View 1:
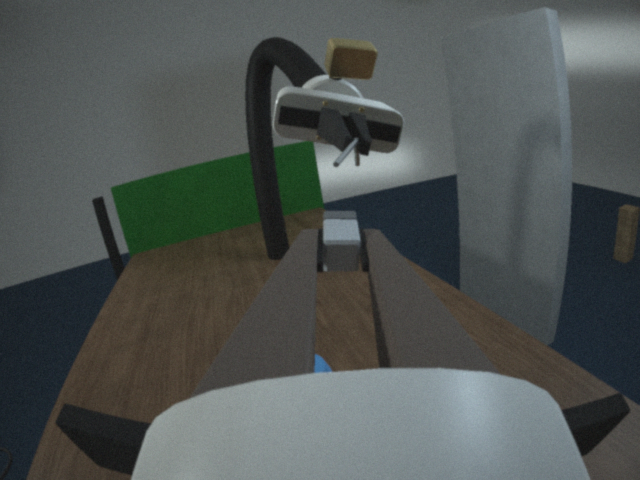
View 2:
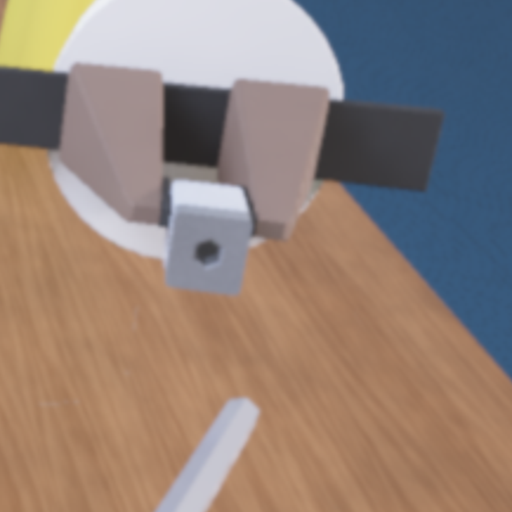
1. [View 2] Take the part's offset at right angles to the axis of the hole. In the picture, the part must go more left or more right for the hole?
More left
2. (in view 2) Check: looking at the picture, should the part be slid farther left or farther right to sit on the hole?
Farther left
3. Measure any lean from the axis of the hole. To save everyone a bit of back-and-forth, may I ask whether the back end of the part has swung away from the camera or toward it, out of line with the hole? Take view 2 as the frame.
Toward
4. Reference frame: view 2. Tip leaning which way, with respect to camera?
Away from the camera.
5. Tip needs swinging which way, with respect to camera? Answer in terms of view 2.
Toward the camera.
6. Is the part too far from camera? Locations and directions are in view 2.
No
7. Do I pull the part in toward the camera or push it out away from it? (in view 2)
Push it out away from the camera, 3.3 mm.
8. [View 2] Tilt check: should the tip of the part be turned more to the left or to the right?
left
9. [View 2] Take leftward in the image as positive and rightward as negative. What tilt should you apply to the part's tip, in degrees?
16°
